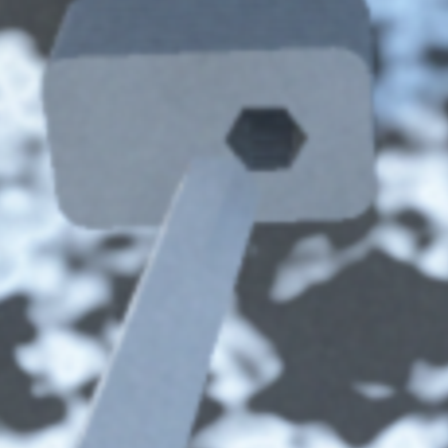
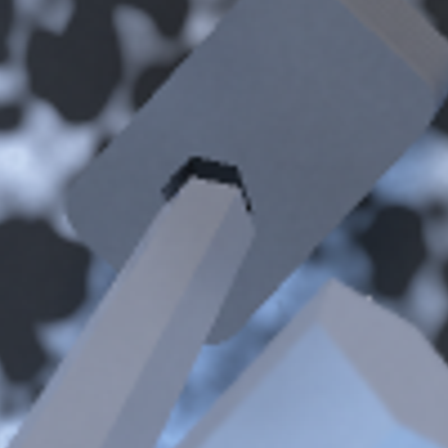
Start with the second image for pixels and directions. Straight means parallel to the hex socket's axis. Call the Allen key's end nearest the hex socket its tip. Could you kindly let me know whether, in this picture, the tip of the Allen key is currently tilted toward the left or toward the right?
The tip is tilted toward the left.

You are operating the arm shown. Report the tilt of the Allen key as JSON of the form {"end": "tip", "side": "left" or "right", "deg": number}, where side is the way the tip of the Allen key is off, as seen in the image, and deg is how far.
{"end": "tip", "side": "left", "deg": 6}

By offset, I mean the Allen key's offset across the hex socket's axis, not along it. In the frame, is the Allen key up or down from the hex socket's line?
It's up from the line in the frame.

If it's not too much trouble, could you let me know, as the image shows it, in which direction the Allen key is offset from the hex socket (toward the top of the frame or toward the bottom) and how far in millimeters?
Toward the top of the frame, 2 mm

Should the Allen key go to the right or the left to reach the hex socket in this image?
The left

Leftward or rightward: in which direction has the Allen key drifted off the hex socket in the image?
Rightward

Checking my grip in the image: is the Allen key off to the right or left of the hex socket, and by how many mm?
Right, 3 mm
